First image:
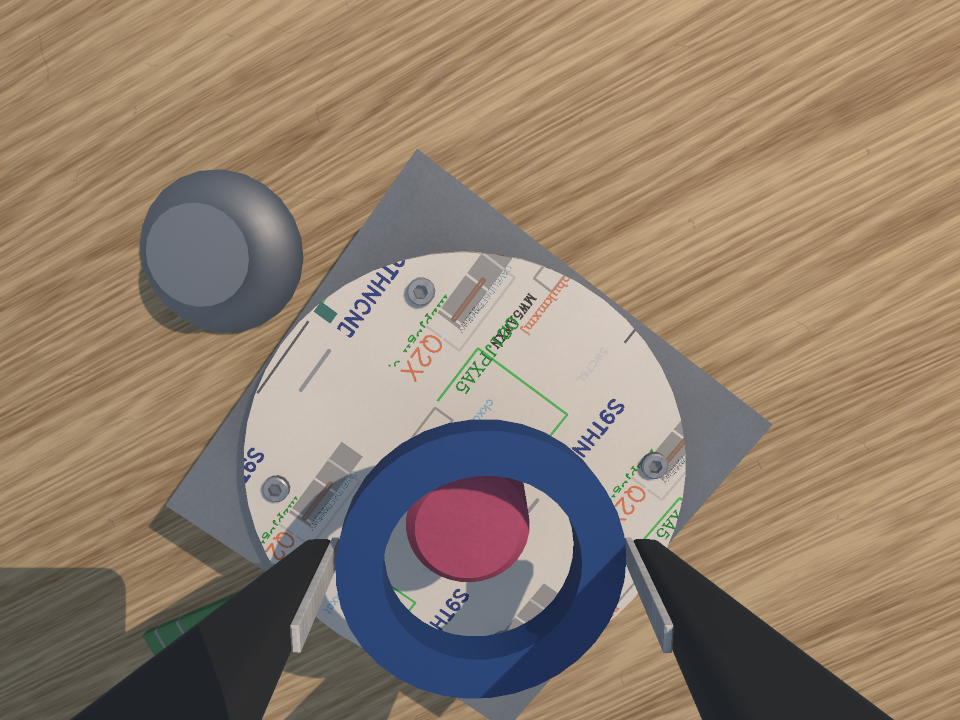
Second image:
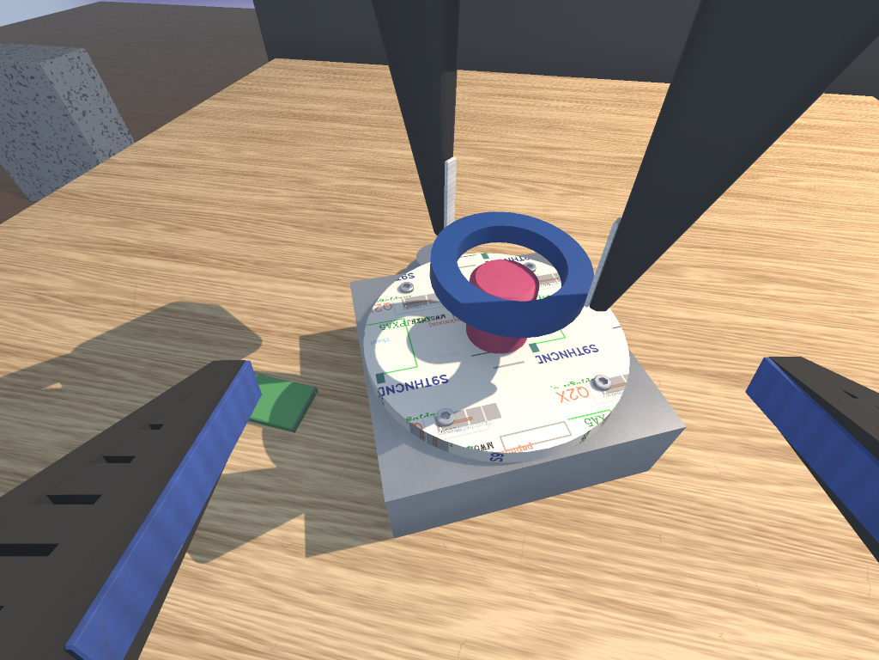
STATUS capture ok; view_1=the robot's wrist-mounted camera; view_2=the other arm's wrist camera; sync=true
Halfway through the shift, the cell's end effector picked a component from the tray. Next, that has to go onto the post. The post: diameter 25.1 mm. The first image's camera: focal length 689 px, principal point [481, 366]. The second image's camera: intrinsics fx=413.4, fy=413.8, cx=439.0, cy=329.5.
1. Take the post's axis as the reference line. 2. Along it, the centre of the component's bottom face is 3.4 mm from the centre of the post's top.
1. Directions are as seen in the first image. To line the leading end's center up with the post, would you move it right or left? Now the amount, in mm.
left, 2.6 mm

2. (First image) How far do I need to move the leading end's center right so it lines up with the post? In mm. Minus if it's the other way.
-2.6
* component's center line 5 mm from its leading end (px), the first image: [482, 563]
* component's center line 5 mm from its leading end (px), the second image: [510, 266]
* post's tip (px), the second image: [504, 277]
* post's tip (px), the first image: [467, 529]
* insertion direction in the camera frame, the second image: [0.00, 0.68, 0.73]
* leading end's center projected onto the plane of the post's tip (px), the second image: [506, 284]
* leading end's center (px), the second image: [507, 277]
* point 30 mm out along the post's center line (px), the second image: [516, 201]

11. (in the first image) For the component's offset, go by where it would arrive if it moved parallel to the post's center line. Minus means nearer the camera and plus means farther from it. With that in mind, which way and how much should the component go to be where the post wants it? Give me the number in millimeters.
-2.8 mm

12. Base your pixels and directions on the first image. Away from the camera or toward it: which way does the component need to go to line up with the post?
toward
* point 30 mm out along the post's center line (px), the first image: [463, 612]

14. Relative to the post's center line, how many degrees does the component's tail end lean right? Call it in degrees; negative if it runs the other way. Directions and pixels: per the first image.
5.1

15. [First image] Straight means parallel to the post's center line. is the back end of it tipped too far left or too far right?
right
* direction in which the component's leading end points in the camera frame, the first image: [-0.09, -0.21, 0.97]
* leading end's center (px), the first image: [480, 551]
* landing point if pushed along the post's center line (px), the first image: [480, 543]

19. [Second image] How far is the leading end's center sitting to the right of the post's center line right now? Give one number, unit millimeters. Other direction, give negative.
0.9

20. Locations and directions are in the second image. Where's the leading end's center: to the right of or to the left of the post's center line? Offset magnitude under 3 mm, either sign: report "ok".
ok
